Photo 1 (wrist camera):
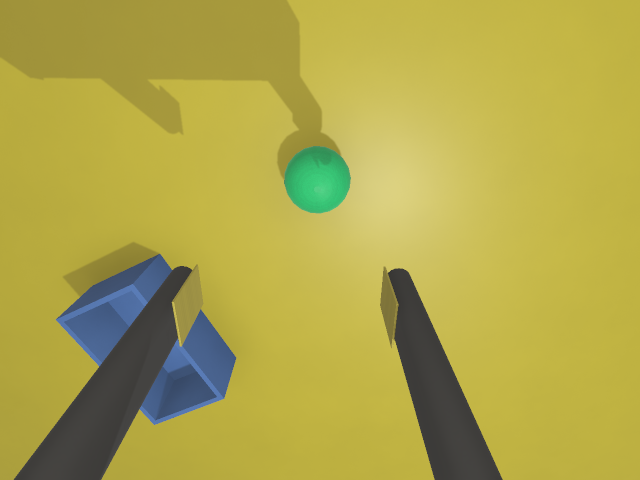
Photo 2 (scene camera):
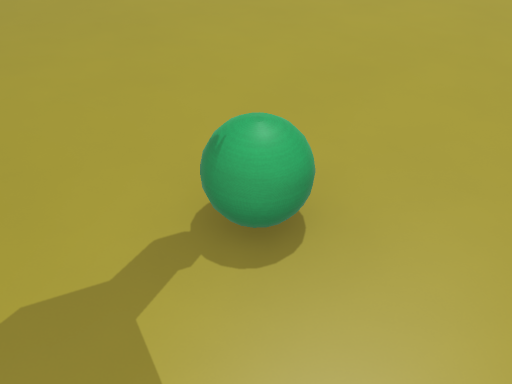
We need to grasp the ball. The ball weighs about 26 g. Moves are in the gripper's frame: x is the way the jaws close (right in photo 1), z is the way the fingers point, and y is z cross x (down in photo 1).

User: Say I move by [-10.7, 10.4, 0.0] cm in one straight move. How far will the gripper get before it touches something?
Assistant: All the way

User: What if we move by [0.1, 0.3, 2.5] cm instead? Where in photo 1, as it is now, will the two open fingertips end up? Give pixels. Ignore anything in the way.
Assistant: [219, 261] and [374, 263]

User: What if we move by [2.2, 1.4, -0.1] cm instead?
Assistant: [260, 318] and [435, 319]
